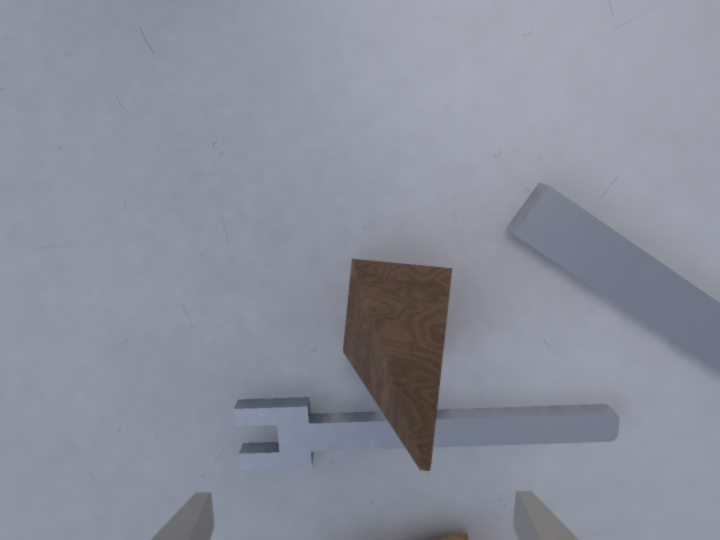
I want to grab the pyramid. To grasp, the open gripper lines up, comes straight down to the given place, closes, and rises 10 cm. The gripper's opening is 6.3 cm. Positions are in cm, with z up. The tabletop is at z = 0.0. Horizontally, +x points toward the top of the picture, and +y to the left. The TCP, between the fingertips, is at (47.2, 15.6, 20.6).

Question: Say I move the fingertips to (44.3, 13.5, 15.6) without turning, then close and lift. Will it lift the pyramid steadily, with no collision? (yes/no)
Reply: no

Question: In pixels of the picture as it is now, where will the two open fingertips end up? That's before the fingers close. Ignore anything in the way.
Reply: (331, 473) and (530, 472)

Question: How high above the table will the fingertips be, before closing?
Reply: 15.6 cm
